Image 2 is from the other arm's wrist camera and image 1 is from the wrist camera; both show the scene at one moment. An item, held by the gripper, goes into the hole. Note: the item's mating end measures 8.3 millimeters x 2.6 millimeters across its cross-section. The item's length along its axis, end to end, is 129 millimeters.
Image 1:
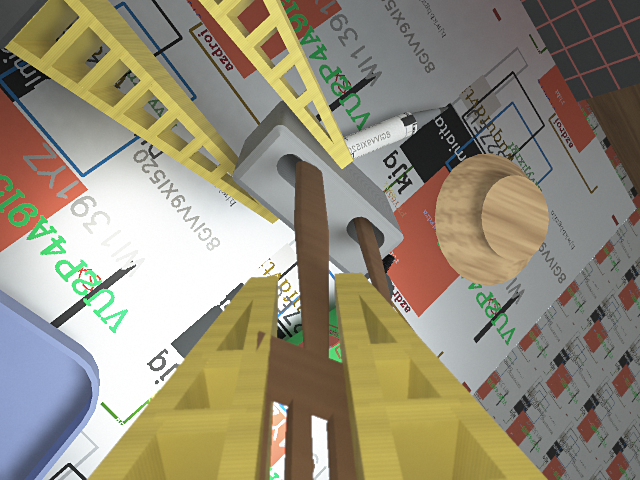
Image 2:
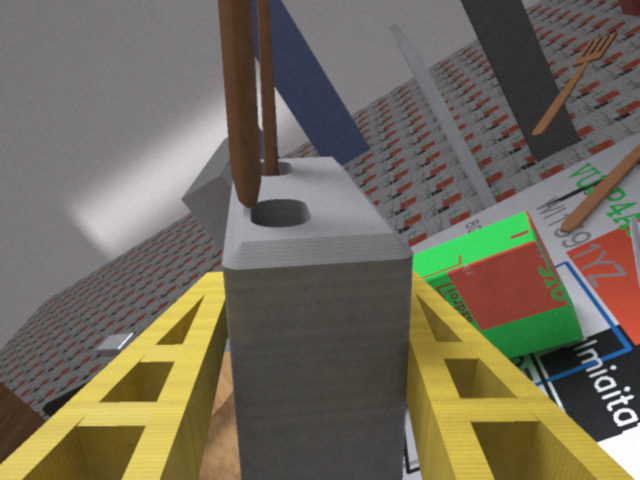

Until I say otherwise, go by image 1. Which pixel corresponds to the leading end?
(309, 165)
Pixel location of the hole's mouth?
(297, 173)
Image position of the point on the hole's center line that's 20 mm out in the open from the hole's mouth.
(297, 196)
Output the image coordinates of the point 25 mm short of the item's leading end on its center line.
(310, 195)
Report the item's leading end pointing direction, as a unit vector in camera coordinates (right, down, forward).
[-0.03, -0.43, 0.90]
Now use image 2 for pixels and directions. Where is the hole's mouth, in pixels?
(279, 211)
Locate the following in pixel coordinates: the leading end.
(247, 203)
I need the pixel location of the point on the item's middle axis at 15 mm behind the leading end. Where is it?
(240, 92)
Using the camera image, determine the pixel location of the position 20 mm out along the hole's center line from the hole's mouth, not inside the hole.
(272, 61)
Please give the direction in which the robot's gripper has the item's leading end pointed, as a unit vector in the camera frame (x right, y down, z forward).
[0.01, 0.94, 0.34]
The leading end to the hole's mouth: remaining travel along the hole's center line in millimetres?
1.3 mm
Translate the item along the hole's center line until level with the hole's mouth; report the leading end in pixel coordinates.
(248, 212)
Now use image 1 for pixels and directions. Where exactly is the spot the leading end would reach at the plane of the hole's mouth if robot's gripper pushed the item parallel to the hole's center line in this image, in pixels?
(308, 164)
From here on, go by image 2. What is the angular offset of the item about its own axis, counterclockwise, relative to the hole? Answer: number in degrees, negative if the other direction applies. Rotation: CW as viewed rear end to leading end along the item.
17
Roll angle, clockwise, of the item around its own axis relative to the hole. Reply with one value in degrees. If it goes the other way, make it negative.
-17
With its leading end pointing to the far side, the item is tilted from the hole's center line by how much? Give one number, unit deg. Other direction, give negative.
0
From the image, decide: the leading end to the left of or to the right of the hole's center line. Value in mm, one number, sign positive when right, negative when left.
-4.4
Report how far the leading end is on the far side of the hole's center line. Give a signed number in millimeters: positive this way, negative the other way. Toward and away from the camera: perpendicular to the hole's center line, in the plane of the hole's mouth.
0.6
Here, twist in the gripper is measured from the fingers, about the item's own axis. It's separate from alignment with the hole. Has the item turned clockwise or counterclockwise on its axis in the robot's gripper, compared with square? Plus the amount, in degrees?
28° clockwise
